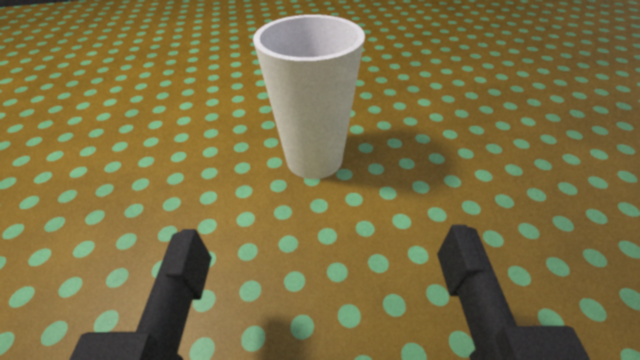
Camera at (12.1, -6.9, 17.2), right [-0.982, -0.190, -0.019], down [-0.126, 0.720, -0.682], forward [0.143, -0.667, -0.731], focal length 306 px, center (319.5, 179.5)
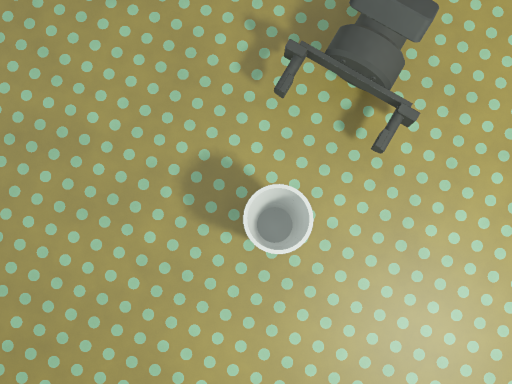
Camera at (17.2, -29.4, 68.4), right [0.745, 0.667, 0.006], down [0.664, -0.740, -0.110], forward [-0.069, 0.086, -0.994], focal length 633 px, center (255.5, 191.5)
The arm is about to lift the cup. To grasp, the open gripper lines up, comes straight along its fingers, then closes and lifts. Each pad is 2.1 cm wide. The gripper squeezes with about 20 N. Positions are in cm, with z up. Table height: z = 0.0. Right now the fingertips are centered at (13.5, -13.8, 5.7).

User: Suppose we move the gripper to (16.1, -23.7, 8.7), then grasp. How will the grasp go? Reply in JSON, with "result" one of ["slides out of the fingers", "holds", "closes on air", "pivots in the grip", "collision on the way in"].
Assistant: {"result": "holds"}

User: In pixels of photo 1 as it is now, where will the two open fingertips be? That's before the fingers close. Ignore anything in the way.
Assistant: (223, 66) and (398, 62)

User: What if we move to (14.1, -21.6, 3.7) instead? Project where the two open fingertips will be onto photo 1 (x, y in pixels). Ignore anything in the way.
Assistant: (257, 156) and (415, 153)

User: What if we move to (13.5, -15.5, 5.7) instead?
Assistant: (219, 213) and (439, 209)
